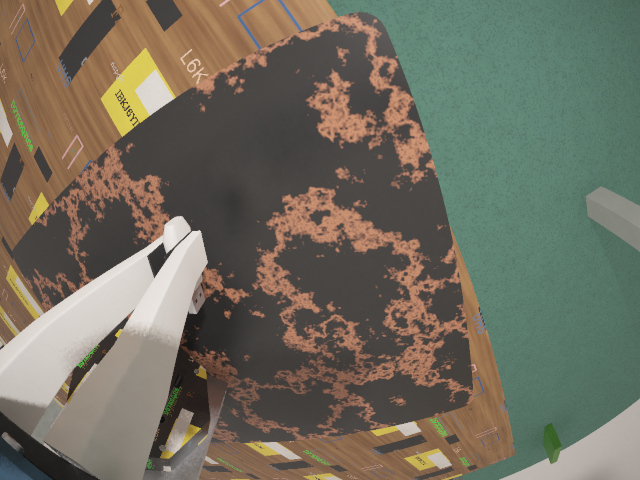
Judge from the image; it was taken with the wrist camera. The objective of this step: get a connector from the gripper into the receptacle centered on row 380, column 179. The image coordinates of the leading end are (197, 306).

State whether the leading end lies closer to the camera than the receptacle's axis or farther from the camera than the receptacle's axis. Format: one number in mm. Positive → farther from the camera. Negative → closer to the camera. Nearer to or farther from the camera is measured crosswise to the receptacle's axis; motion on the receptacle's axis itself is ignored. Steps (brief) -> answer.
Leading end at (197, 306), receptacle at (179, 380)
Gap along the axis ≈ 85.7 mm
Pushed straight in, it lands at (188, 389)
Its miss has a component of 7.5 px closer to the camera
Scale that way ≈ 1.17 px/mm
Offset = 7.5 / 1.17 = 6.4 mm
=> -6.4
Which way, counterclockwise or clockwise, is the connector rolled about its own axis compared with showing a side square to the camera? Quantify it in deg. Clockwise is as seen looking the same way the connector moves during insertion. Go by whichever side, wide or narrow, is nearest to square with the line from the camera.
35° clockwise
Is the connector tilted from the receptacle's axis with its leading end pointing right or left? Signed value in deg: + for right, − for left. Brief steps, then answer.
Leading end at (197, 306)
30 mm back along its center line: (182, 254)
If it were straight, that would be at (205, 259)
The difference has a component of 24.3 px left
At about 2.14 px/mm, that's 24.3 / 2.14 = 11.4 mm
Its tail end leans asin(11.4 / 30) = 22° that way, so its leading end points right
=> +22
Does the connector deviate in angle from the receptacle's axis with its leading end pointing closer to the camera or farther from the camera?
closer
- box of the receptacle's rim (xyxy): [172, 373, 185, 388]
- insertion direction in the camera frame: [-0.37, 0.83, 0.41]
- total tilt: 24°
